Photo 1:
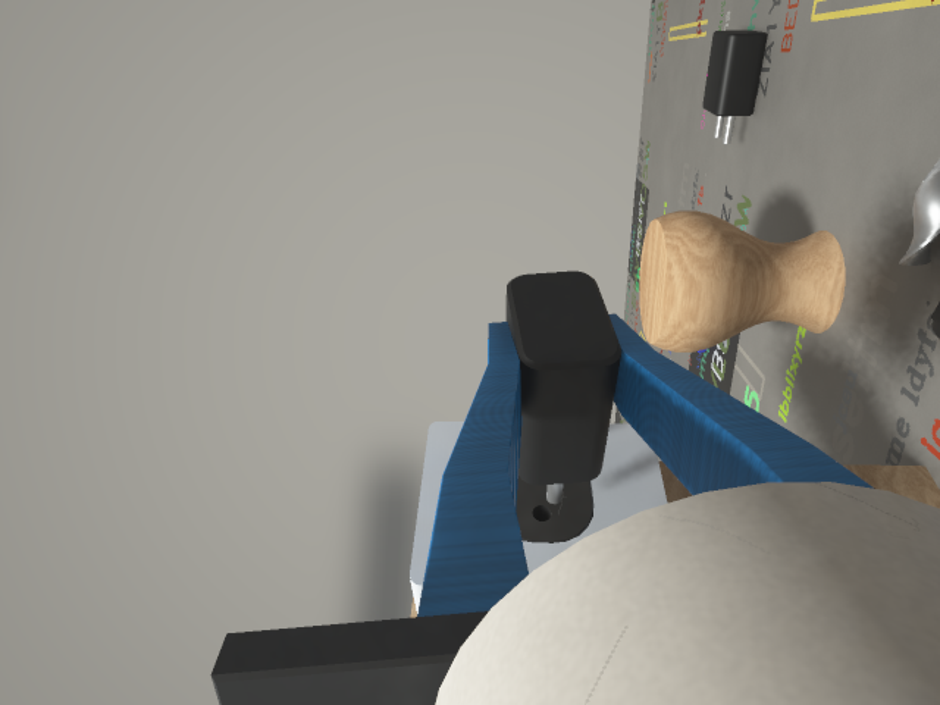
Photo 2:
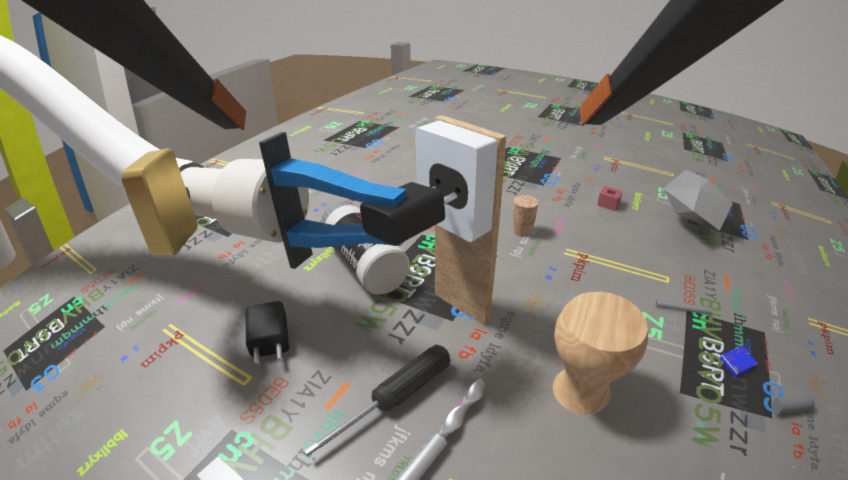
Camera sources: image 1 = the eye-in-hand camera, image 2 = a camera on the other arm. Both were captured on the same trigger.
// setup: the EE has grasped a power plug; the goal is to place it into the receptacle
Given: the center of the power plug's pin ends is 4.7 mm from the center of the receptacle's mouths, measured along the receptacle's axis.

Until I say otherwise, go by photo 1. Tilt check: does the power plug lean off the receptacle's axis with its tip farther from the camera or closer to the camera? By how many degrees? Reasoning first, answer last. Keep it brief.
If it were straight, the power plug would be seen about 37° from end-on
It's seen about 37° from end-on
Its rear end leans 37 - 37 = 0°
So: 0°

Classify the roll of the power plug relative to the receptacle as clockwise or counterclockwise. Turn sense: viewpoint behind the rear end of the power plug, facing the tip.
Counterclockwise

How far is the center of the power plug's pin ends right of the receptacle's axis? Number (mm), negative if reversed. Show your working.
Tip at (548, 471), receptacle at (540, 485)
Gap along the axis ≈ 4.7 mm
Pushed straight in, it lands at (547, 480)
Its miss has a component of 6.8 px right
Scale that way ≈ 3.36 px/mm
Offset = 6.8 / 3.36 = 2.0 mm
So: +2.0

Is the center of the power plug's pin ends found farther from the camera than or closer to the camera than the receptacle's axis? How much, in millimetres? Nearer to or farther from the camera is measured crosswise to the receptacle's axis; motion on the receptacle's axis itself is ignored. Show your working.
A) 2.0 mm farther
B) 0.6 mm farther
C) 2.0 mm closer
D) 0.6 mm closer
Photo 1: tip at (548, 471), receptacle at (540, 485)
Photo 2: tip at (445, 192), receptacle at (447, 186)
Let g be the gap along the axis, d the offset away from photo 1's camera, and s the offset to the right in photo 1
s ≈ 2.0 mm
In photo 1 it looks 4.3 mm out along the axis: 0.58 g + 0.82 d - 0.01 s = 4.3
In photo 2 it looks 3.5 mm out along the axis: 0.76 g - 0.48 d + 0.44 s = 3.5
Solving: g = 4.7 mm, d = 2.0 mm
So: A
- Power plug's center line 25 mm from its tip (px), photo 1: (552, 415)
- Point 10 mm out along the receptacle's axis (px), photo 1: (542, 465)
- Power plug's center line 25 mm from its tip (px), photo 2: (418, 204)
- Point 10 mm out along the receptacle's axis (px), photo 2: (437, 191)
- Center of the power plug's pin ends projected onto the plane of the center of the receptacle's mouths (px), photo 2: (449, 190)
